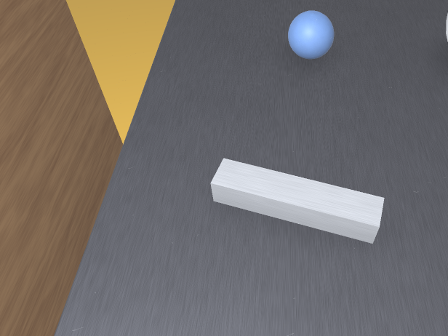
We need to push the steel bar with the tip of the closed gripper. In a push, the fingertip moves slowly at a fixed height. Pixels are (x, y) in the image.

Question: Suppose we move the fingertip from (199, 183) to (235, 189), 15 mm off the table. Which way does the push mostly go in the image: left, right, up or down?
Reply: right

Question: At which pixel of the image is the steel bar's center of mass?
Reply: (295, 199)

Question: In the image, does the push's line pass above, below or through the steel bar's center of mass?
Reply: Through it

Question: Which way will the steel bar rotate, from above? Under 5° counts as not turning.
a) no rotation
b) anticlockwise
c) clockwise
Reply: a
